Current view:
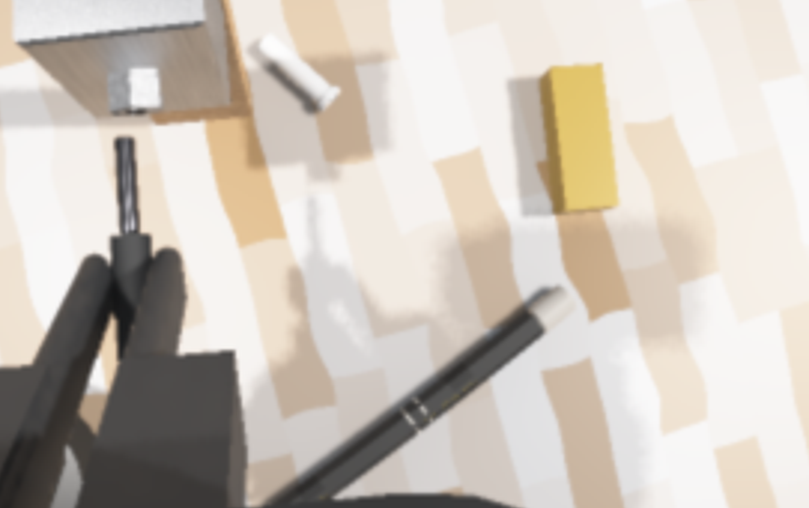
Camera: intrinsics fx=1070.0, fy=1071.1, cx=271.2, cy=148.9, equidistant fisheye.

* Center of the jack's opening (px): (136, 111)
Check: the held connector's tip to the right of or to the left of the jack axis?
Left
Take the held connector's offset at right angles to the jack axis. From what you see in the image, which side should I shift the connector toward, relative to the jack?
The right
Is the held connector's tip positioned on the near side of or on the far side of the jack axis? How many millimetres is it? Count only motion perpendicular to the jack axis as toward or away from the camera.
Unclear from this view: probably between 4.0 mm to the near side and 7.0 mm to the far side. I'd look again from closer, or from another side.
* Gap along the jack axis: 3.3 mm
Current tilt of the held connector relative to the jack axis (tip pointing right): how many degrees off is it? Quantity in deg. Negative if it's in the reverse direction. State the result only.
1
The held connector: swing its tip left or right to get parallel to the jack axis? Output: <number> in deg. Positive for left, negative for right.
1
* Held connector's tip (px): (124, 136)
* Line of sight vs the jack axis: 79°
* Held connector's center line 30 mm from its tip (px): (134, 301)
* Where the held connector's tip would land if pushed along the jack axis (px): (123, 118)
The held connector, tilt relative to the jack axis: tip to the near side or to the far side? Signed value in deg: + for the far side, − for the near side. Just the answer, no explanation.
0
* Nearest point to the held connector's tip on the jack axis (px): (138, 129)
